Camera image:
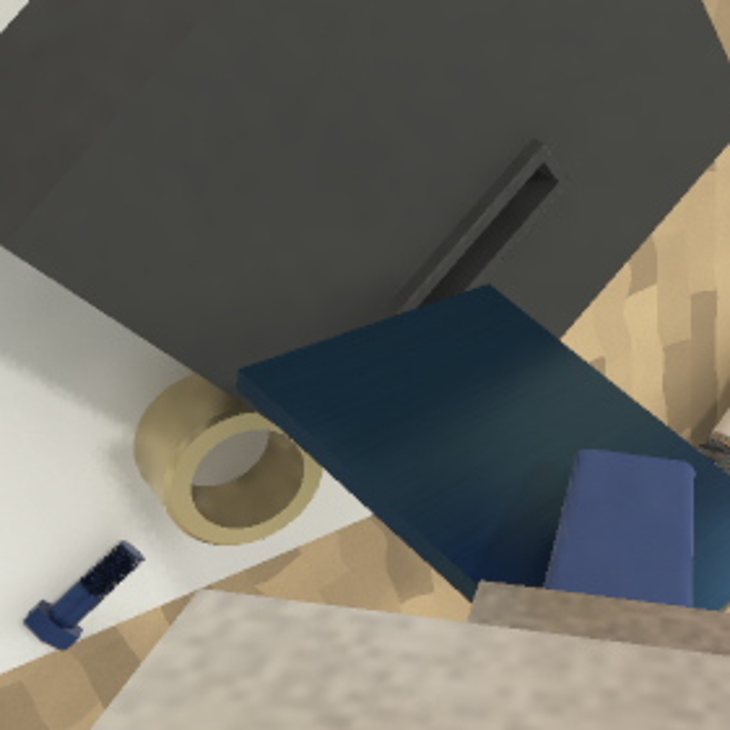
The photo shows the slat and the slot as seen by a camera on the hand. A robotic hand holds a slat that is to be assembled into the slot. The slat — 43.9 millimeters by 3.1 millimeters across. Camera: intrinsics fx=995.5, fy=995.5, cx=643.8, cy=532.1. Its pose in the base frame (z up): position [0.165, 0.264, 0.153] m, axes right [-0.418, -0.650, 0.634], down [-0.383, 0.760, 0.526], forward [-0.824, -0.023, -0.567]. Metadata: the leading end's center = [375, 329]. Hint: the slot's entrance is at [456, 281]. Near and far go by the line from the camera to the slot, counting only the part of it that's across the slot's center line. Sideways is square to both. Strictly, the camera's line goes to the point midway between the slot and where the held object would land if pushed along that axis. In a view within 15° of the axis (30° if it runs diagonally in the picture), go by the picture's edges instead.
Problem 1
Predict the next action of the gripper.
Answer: Tilt the slat's back end 20.8° toward the camera, pivoting on its leading end. Twist it 45.6° counterclockwise, as seen from its back end. Shift the slat 12.8 mm up in the image and 16.2 mm away from the camera. Then guide it straight in.
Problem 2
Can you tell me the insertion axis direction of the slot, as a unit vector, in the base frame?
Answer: [0.00, 0.00, -1.00]
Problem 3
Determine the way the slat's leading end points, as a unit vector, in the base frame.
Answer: [0.36, 0.00, -0.93]
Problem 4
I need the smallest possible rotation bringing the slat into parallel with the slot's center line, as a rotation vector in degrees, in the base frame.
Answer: [0, 21, 0]
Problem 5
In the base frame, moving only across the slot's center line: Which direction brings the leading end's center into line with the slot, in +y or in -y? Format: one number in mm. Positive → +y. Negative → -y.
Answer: -14.0
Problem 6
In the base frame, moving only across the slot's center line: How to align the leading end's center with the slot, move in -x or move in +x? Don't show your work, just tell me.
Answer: -x
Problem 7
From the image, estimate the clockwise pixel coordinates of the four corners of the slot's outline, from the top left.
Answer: [543, 161], [558, 182], [370, 399], [350, 384]
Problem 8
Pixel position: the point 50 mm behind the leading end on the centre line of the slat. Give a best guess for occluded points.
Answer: [649, 562]
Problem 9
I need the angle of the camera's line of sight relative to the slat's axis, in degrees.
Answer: 57.6°
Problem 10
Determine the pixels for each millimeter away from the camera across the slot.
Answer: 5.2
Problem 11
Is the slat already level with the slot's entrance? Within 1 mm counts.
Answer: No
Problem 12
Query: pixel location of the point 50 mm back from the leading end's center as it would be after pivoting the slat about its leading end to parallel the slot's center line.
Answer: [599, 520]
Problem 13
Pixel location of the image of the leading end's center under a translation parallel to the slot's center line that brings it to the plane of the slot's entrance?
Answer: [331, 292]
